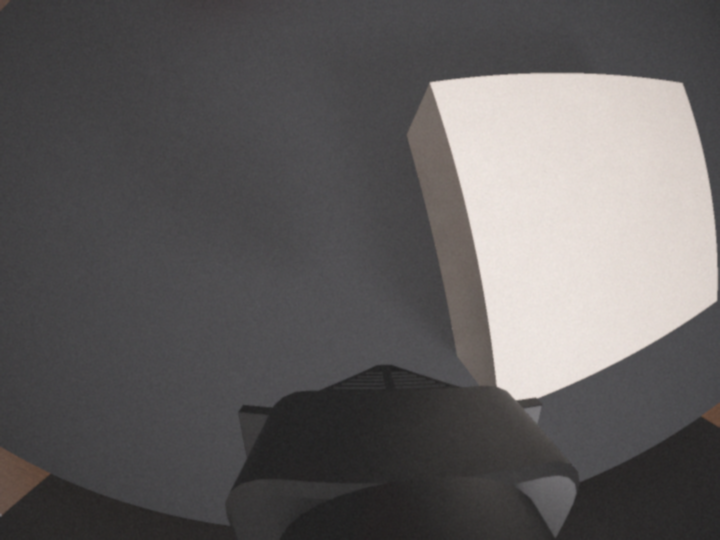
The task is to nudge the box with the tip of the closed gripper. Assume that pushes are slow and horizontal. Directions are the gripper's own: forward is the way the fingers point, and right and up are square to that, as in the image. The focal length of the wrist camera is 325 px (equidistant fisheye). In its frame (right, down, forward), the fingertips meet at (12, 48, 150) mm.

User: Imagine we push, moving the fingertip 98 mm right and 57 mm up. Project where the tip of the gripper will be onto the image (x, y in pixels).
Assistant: (571, 252)

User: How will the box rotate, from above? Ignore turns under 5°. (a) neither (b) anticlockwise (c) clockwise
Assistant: a
